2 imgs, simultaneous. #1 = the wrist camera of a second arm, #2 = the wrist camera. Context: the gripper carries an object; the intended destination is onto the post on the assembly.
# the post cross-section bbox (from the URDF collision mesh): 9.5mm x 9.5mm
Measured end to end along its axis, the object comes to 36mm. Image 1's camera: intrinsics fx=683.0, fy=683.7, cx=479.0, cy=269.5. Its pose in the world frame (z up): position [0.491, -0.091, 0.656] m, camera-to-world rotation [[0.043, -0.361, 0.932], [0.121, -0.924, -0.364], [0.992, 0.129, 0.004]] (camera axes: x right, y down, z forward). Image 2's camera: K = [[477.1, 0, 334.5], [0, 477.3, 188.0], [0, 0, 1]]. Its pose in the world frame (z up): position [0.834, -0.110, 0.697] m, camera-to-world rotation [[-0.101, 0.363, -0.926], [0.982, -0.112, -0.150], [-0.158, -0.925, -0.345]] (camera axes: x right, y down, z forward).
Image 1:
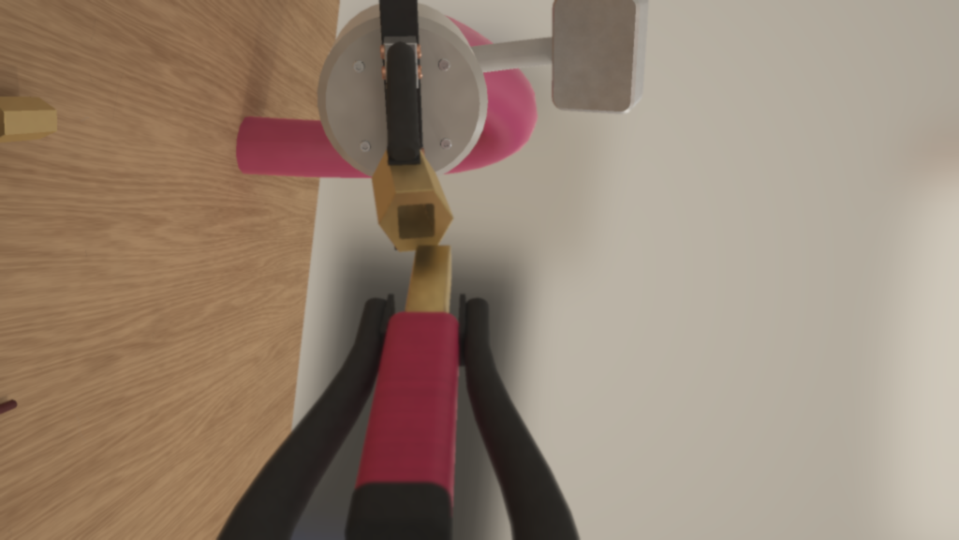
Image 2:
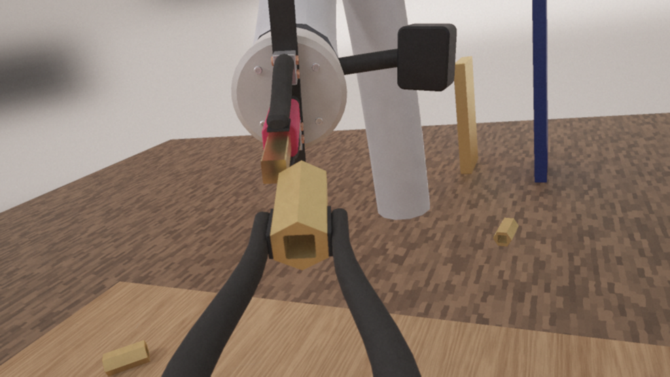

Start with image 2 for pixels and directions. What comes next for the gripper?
Swing the object's back end 11 degrees toward the camera, pivoting on its leading end. Move the object 0.0114 m left and 0.0025 m toward the camera. Then push it straight on.
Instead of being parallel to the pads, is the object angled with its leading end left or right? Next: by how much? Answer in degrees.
0 degrees
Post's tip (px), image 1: (434, 260)
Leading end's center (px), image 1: (416, 221)
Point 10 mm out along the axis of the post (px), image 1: (436, 243)
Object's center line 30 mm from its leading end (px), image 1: (405, 182)
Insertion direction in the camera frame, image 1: [0.00, 0.49, -0.87]
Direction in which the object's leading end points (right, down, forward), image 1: [0.19, 0.46, -0.87]
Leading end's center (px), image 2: (303, 183)
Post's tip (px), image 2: (274, 171)
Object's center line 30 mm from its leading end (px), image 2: (300, 234)
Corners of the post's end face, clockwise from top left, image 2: (260, 160), (285, 159), (287, 182), (263, 184)
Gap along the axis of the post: 0.0020 m
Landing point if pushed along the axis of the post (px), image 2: (303, 181)
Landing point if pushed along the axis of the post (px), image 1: (415, 224)
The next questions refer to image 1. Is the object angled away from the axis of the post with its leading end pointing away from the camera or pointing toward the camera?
Toward
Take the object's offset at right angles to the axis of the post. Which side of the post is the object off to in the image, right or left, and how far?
Left, 6.2 mm
